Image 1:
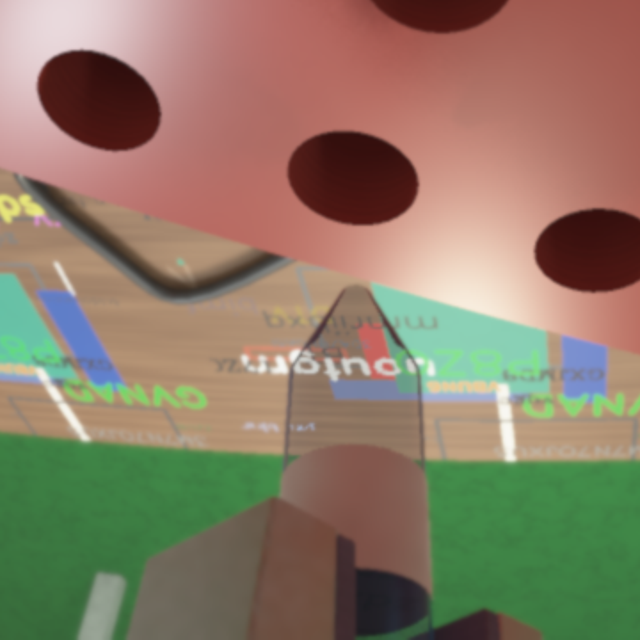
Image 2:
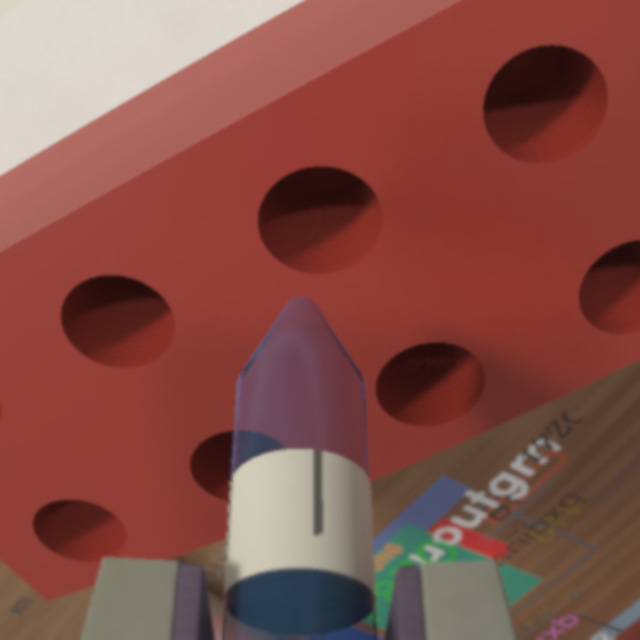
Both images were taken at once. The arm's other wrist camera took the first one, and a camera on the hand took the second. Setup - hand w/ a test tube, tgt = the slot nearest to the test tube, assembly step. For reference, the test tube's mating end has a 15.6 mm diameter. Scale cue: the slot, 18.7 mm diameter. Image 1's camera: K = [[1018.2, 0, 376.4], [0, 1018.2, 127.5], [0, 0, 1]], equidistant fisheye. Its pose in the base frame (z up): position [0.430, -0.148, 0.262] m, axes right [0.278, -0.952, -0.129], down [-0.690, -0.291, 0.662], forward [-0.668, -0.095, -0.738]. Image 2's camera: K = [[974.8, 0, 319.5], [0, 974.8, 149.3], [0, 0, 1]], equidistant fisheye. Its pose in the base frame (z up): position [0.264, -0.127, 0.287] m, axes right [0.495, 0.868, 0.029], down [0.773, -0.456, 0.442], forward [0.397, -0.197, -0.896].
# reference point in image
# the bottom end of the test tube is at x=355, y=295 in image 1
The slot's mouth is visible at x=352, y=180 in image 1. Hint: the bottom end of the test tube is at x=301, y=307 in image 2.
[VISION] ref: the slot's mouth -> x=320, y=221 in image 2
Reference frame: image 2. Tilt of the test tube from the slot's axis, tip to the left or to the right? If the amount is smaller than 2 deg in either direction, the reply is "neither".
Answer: neither
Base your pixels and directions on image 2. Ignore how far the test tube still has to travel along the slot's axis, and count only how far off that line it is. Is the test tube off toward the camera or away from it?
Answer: away
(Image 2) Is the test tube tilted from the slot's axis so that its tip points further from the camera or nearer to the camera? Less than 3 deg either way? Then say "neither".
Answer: Nearer
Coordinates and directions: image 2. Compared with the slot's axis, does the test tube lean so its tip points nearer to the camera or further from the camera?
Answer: Nearer
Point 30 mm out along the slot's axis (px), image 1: x=316, y=354
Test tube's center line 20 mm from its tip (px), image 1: x=354, y=420
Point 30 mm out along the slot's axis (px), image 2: x=327, y=345
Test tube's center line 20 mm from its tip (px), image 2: x=300, y=426
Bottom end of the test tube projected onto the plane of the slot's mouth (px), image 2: x=300, y=231
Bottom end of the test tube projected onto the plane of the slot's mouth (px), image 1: x=375, y=187
